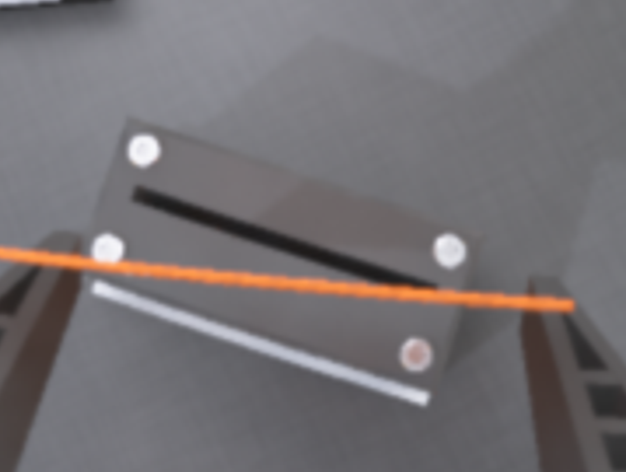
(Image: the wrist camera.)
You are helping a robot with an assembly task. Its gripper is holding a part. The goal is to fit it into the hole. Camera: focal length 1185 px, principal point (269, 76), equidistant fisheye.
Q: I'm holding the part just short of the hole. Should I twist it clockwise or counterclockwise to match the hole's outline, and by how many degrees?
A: Clockwise, 13 degrees.
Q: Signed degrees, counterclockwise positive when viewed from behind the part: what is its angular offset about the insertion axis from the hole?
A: +13
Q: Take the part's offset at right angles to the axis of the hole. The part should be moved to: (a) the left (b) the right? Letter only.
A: a
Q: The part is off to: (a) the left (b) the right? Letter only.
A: b
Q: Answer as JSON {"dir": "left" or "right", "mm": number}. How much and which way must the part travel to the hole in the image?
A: {"dir": "left", "mm": 7.1}
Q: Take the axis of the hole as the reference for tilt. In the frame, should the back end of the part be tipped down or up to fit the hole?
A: up
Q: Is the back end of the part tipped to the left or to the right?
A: left
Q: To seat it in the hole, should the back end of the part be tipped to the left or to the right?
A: right
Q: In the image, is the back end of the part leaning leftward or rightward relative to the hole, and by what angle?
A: Leftward, 3°
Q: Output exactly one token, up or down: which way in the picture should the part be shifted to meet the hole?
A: up
